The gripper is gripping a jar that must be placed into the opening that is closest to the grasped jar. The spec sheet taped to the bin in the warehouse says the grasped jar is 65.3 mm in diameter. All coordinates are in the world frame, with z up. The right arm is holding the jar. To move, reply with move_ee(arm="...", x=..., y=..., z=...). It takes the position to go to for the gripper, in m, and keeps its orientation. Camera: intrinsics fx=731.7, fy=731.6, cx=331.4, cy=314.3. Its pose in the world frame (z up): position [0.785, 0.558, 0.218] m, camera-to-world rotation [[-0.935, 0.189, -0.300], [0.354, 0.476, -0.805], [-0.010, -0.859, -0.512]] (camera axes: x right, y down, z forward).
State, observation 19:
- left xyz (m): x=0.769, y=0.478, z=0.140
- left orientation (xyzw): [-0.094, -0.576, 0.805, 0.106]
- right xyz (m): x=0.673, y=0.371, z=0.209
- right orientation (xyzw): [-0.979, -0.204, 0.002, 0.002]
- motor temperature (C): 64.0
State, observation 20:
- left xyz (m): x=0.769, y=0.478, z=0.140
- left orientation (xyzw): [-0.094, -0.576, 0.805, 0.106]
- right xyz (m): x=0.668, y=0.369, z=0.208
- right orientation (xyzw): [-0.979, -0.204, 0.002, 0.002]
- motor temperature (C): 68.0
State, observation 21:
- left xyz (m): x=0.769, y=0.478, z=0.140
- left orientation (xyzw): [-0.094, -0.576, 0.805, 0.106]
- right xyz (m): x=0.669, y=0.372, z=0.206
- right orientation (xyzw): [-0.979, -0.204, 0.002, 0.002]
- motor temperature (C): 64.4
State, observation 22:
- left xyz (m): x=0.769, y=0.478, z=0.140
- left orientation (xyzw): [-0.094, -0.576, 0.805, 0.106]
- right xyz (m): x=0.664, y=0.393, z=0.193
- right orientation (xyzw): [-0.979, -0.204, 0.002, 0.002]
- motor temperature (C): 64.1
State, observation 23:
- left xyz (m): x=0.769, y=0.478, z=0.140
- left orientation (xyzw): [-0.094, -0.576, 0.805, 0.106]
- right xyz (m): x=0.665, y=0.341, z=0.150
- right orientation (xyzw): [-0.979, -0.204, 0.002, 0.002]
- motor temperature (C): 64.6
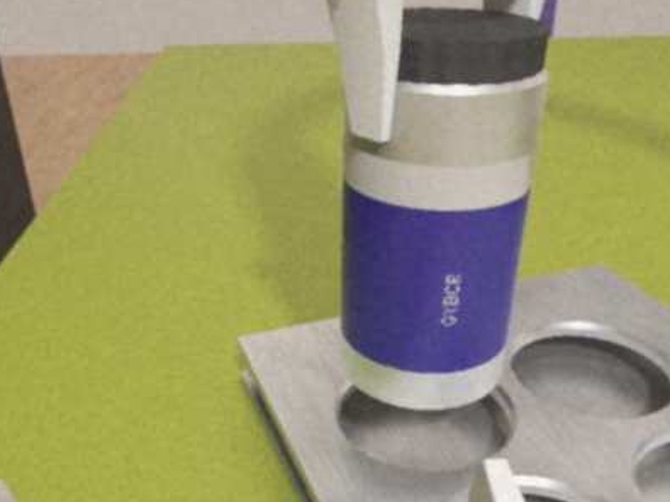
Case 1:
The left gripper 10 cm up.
move_ee(arm="left", x=0.769, y=0.478, z=0.240)

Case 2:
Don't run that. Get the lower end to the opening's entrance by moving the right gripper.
move_ee(arm="right", x=0.663, y=0.343, z=0.127)

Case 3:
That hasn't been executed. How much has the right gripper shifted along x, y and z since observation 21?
x=-0.004, y=-0.031, z=-0.056
